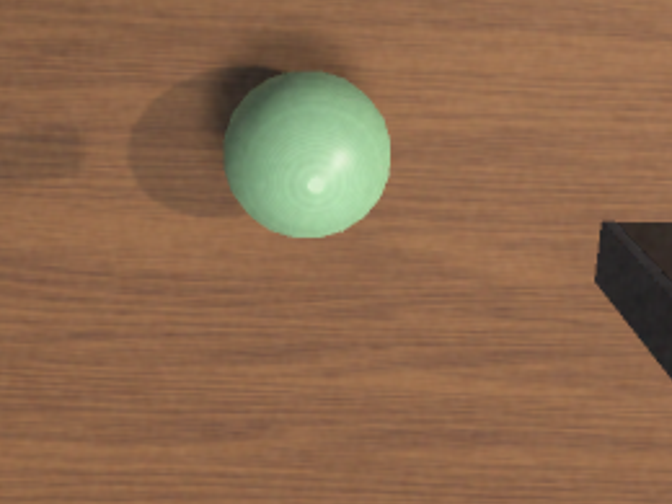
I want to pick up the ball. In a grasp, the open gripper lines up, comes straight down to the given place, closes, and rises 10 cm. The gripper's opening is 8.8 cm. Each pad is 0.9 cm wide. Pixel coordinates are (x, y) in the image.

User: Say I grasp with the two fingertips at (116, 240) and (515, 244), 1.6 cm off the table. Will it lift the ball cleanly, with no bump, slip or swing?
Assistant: No
